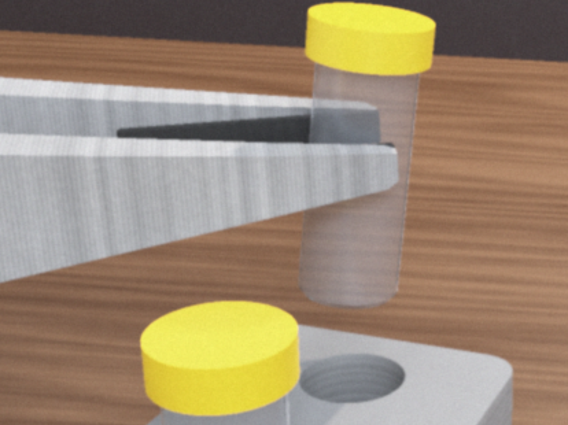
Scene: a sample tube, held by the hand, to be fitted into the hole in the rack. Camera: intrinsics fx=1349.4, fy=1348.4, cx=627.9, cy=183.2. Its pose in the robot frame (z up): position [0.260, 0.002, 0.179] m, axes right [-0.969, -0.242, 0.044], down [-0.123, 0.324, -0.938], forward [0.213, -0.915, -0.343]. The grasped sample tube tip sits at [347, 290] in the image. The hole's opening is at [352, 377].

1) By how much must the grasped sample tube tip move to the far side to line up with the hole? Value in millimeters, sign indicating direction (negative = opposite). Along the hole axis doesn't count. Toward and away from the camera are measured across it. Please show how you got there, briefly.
Lower end at [347, 290], hole at [352, 377]
Gap along the axis ≈ 10.6 mm
Pushed straight in, it lands at [349, 349]
Its miss has a component of 28.1 px to the far side
Scale that way ≈ 2.89 px/mm
Offset = 28.1 / 2.89 = 9.7 mm
=> -9.7
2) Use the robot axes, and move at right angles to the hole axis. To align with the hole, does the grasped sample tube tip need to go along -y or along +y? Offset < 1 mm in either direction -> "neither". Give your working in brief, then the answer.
Move right ≈ 0.4 mm, along [-0.90, -0.43, 0.00]
Move to the far side ≈ -9.7 mm, along [0.43, -0.90, 0.00]
y: 0.4 × -0.43 + -9.7 × -0.9 = 8.6 mm
=> +y
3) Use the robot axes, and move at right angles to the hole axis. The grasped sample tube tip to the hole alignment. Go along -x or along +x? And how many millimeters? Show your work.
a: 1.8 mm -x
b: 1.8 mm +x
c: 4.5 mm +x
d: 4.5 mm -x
Move right ≈ 0.4 mm, along [-0.90, -0.43, 0.00]
Move to the far side ≈ -9.7 mm, along [0.43, -0.90, 0.00]
x: 0.4 × -0.9 + -9.7 × 0.43 = -4.5 mm
=> d
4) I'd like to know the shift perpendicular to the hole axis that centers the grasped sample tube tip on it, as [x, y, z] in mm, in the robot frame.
[-4.5, 8.6, 0.0]
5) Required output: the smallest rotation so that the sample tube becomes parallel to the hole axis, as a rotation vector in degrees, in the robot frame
[-4, 5, 0]
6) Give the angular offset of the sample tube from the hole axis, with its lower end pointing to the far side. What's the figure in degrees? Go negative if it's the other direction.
-1
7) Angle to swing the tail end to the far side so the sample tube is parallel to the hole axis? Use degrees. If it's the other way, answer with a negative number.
-1
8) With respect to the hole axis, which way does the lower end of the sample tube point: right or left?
left
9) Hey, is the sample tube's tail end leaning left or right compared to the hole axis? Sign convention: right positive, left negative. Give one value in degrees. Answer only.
6
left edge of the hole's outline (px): [299, 380]
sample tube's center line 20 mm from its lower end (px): [358, 174]
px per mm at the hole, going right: 6.5
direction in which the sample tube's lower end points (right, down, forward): [-0.15, 0.94, 0.30]
